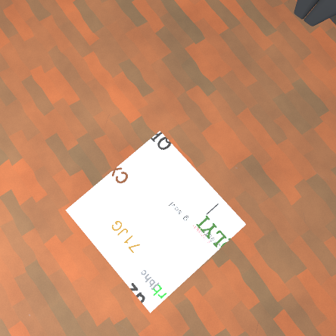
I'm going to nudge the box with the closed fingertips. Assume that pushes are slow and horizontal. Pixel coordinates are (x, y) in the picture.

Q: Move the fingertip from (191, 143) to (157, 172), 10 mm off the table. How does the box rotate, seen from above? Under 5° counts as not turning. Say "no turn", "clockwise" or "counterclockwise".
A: counterclockwise
